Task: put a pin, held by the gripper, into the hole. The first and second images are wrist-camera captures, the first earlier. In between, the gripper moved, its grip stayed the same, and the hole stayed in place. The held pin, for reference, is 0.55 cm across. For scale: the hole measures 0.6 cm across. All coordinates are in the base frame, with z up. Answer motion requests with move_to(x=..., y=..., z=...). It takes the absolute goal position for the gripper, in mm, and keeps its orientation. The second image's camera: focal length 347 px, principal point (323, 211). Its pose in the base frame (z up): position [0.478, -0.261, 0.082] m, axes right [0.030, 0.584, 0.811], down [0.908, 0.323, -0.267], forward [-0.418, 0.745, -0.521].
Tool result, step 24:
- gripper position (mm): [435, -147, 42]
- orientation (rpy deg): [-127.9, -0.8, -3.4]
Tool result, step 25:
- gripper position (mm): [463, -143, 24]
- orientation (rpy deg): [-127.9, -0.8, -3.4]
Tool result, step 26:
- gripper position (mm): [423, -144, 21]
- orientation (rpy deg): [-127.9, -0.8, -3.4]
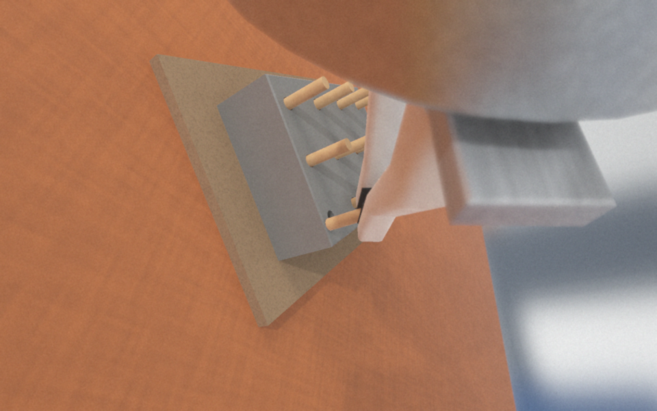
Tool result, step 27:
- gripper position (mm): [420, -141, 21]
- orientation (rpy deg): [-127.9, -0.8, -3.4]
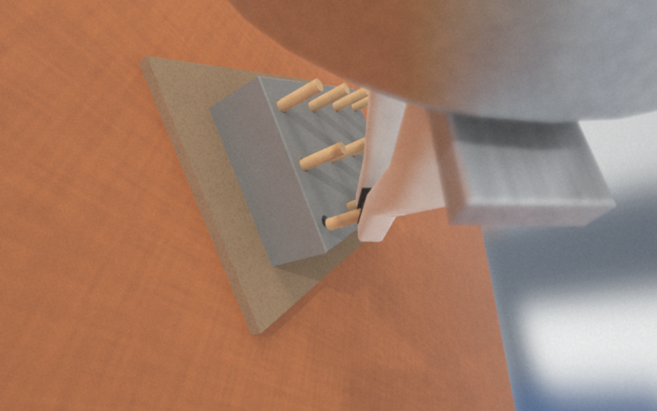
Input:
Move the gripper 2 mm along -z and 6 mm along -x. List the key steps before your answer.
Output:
Now at [420, -141, 21]
Move by [-6, 0, -2]
x: 420 - 6 = 414
y: -141 + 0 = -141
z: 21 - 2 = 19
So: move_to(x=414, y=-141, z=19)
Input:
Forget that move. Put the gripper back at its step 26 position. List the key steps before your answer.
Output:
Now at [420, -141, 21]
Move by [3, -3, 0]
x: 420 + 3 = 423
y: -141 - 3 = -144
z: 21 + 0 = 21
So: move_to(x=423, y=-144, z=21)
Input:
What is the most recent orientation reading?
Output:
[-127.9, -0.8, -3.4]
